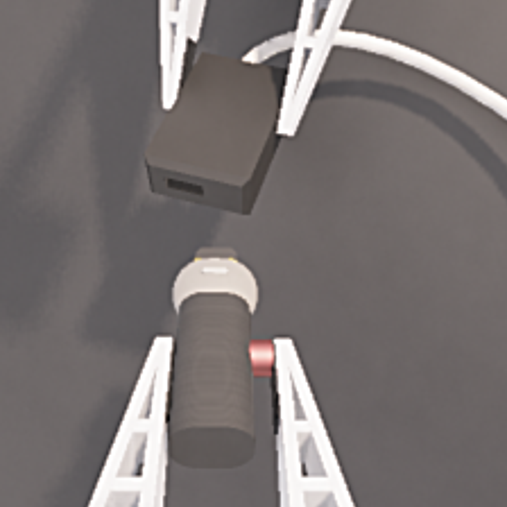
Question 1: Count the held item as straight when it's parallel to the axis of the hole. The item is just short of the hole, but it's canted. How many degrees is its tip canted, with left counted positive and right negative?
+13°

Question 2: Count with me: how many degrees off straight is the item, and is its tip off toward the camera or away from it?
19 degrees, away from the camera.

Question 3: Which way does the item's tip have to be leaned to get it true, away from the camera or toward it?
Toward

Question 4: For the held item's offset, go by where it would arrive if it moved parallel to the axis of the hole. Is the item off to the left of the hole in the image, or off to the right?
It's off to the right.

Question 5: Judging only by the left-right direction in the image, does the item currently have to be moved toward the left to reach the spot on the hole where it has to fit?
Yes

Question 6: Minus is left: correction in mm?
-16.3 mm

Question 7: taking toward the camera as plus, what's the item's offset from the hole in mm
-2.9 mm

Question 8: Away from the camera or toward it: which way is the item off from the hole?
away
